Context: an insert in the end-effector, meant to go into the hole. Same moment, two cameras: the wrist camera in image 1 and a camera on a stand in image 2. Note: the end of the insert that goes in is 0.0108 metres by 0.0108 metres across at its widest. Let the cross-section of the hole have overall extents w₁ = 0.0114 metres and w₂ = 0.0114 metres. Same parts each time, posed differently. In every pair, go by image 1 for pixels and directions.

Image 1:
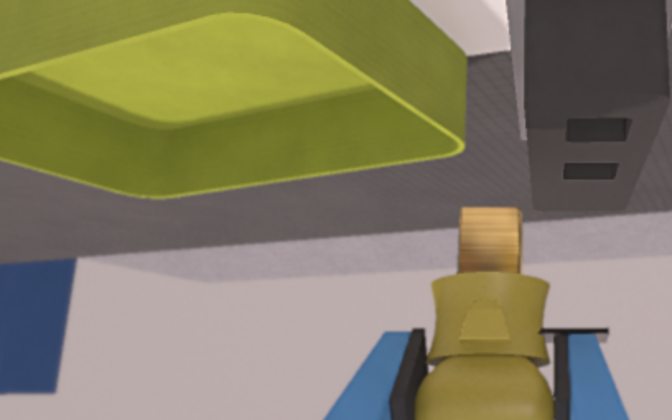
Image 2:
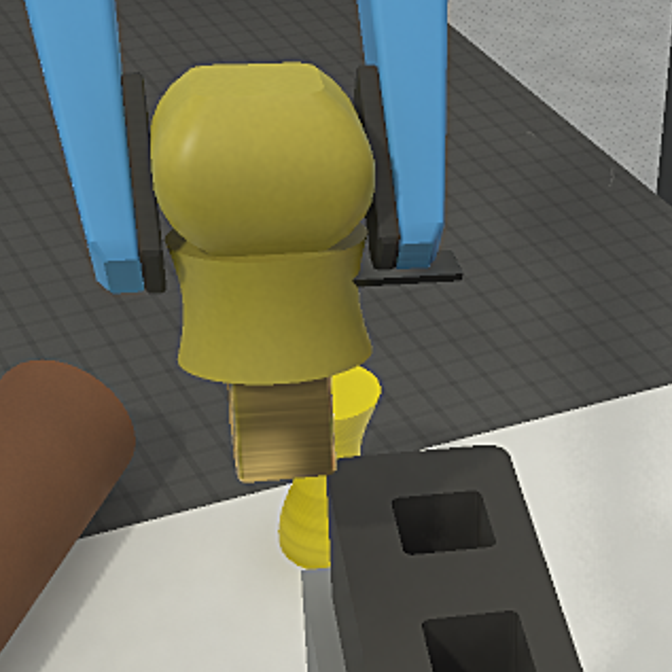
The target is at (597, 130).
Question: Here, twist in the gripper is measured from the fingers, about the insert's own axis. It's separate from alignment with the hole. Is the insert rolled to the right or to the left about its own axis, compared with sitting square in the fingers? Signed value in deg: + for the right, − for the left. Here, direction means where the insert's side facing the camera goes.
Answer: 0
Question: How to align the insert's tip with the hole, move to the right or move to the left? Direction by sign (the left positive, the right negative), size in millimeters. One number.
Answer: -19.0

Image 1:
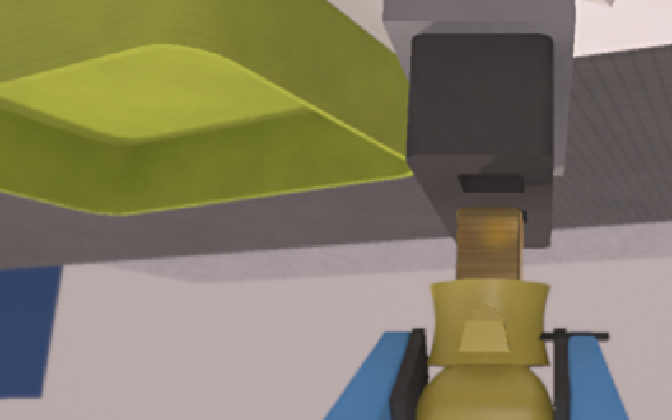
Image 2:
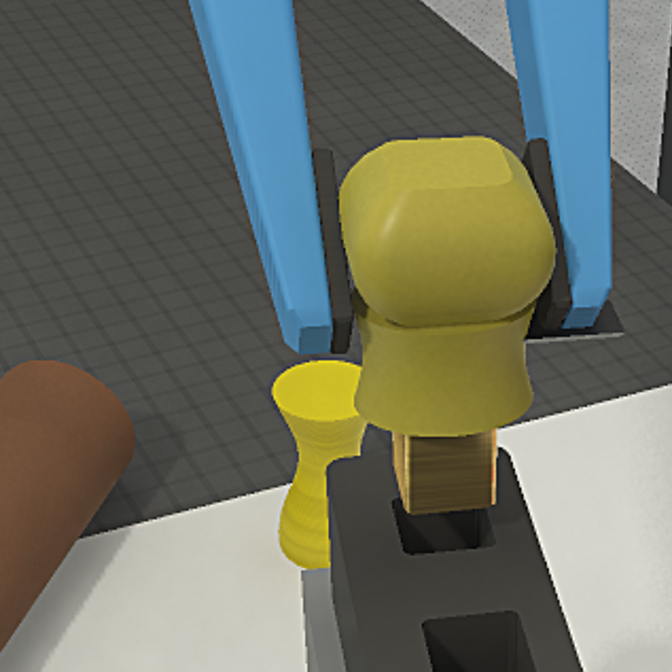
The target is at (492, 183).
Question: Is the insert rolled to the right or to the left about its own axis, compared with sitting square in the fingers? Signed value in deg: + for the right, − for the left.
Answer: 0
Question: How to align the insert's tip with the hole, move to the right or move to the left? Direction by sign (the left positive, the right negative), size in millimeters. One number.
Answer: 0.0

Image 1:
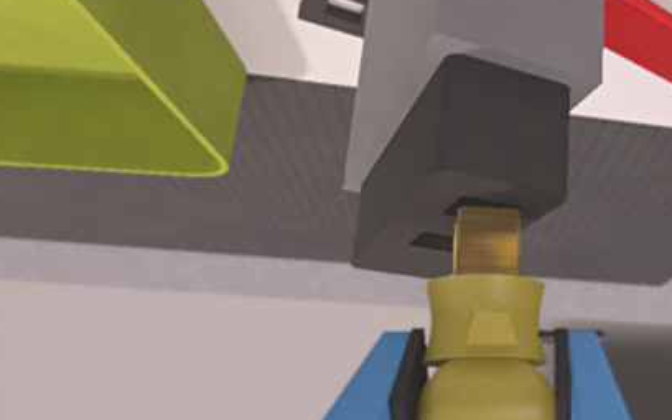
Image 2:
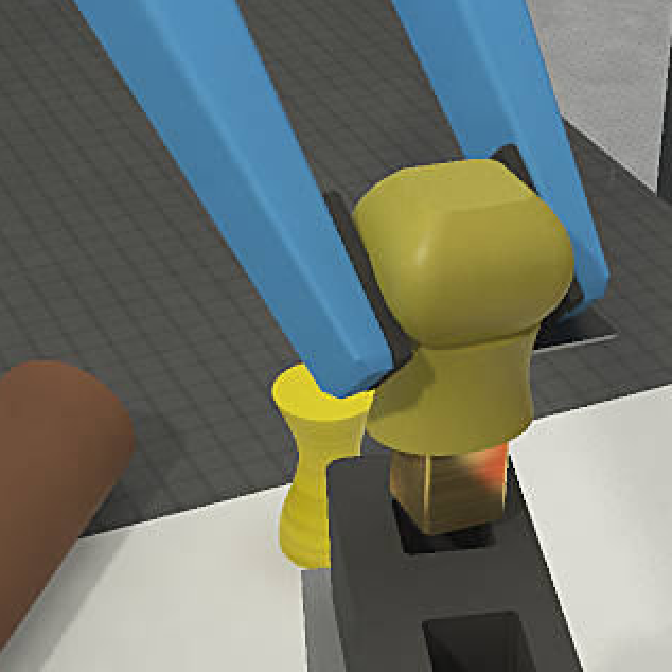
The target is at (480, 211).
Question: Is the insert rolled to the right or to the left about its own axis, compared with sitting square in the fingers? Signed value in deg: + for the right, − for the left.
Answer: 11
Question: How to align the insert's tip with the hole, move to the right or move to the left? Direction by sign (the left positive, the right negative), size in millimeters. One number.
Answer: 1.1
